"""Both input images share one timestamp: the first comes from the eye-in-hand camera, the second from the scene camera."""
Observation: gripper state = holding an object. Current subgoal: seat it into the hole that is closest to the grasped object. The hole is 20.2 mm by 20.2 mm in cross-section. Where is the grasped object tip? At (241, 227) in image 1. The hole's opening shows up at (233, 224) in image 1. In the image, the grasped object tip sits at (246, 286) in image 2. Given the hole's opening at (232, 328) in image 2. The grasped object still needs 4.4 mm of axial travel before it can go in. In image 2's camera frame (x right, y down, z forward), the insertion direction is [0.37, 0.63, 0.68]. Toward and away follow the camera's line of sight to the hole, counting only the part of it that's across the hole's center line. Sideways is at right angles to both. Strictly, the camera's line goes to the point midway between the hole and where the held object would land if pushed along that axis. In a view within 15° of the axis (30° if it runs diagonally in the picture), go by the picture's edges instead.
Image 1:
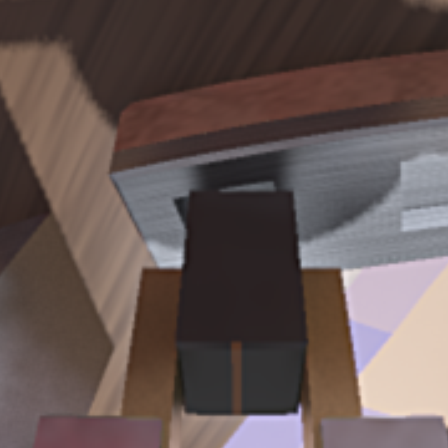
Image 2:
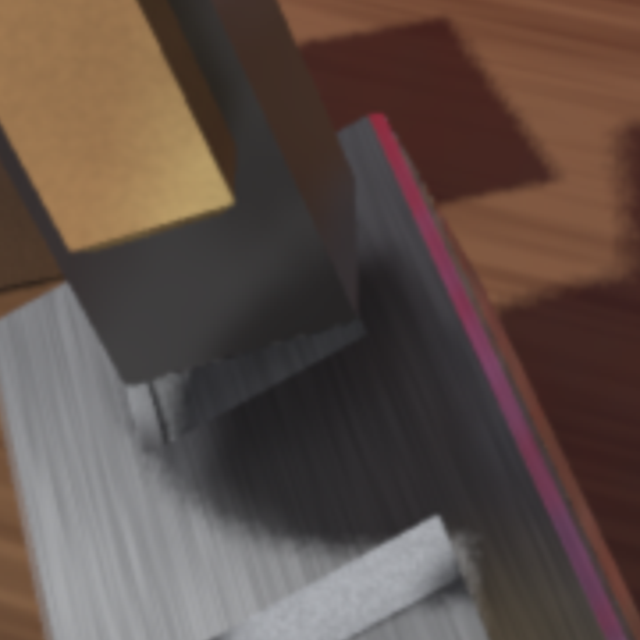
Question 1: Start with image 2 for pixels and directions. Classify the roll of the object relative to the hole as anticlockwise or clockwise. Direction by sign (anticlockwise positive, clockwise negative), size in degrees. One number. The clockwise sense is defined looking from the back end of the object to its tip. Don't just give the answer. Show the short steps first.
Across its tip, its midline runs from (142, 316) to (351, 255)
Matched to the hole, that would run from (143, 330) to (349, 242)
So it's rolled about 12° clockwise
Answer: -12
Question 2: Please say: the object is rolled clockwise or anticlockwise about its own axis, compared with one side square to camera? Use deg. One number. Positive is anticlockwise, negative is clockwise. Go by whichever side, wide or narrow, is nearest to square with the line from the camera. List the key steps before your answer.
Across its tip, its midline runs from (142, 316) to (351, 255)
Square to the camera, that would run from (144, 334) to (347, 238)
So it's rolled about 16° clockwise
Answer: -16
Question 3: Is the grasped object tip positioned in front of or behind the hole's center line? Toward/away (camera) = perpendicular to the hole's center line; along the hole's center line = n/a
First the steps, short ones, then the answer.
Image 2: tip at (246, 286), hole at (232, 328)
Image 1: tip at (241, 227), hole at (233, 224)
Let g be the gap along the axis, d the offset away from image 2's camera, and s the offset to the right in image 2
s ≈ 2.9 mm
In image 2 it looks 2.2 mm out along the axis: 0.85 g + 0.53 d = 2.2
In image 1 it looks 1.6 mm across the axis (right is positive): -0.93 d - 0.36 s = 1.6
Solving: g = 4.4 mm, d = -2.8 mm
Answer: In front
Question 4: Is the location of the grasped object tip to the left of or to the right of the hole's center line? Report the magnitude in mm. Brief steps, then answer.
Tip at (246, 286), hole at (232, 328)
Gap along the axis ≈ 4.4 mm
Pushed straight in, it lands at (272, 324)
Its miss has a component of 35.1 px to the right
Scale that way ≈ 12.27 px/mm
Offset = 35.1 / 12.27 = 2.9 mm
Answer: Right, 2.9 mm
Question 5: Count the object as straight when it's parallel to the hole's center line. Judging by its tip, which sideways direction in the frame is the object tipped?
Left
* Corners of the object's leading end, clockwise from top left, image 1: (193, 191), (289, 191), (284, 260), (198, 260)
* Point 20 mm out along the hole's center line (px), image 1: (234, 302)
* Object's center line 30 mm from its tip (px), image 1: (241, 347)
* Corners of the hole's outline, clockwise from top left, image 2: (108, 322), (315, 208), (366, 334), (144, 456)
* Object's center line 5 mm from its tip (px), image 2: (222, 237)
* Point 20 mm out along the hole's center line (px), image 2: (106, 143)
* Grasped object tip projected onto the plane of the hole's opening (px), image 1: (241, 211)
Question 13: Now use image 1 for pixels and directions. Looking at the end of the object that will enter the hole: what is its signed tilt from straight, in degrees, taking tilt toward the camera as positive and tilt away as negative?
-7°
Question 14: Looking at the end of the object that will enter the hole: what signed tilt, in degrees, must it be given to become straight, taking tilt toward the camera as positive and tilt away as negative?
7°
